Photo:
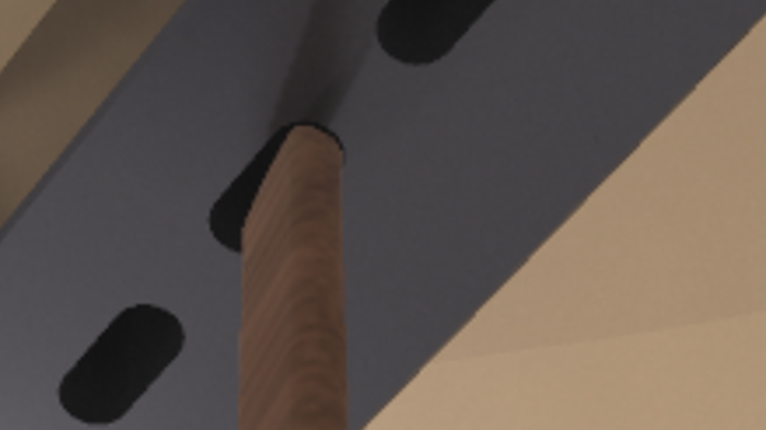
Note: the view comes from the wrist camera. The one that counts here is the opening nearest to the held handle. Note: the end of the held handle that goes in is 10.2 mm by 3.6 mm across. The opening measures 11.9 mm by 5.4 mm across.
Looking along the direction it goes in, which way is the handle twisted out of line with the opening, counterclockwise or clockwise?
It's twisted 11° counterclockwise out of line.
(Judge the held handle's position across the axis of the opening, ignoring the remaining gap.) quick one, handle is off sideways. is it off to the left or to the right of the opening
to the right
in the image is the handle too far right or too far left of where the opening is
too far right
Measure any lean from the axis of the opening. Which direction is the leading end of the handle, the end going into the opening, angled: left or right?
left
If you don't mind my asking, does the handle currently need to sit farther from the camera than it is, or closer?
farther
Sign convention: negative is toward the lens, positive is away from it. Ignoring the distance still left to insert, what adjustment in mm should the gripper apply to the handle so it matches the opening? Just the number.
2.3
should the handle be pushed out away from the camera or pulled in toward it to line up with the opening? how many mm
pushed out away from the camera, 2.3 mm
